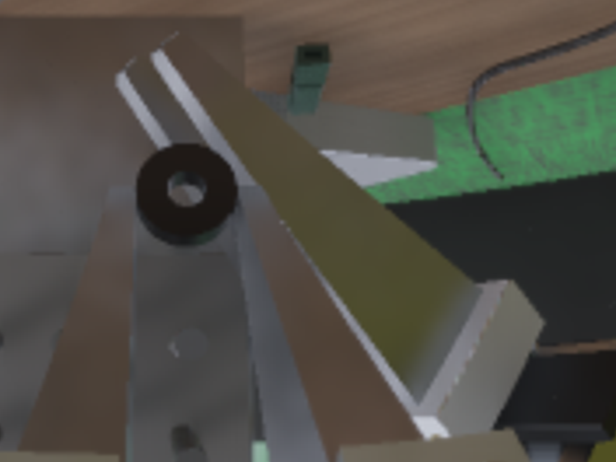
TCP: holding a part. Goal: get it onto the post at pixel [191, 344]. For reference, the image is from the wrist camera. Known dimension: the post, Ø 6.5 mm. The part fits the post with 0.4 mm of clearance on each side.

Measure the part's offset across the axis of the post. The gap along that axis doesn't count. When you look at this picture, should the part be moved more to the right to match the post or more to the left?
right
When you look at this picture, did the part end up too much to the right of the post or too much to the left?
left
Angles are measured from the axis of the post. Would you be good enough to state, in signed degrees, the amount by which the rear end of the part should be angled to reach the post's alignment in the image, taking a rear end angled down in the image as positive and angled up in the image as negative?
+13°
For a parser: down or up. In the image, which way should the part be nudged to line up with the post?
down
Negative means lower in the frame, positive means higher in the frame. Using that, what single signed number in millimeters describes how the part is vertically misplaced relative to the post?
+27.5 mm
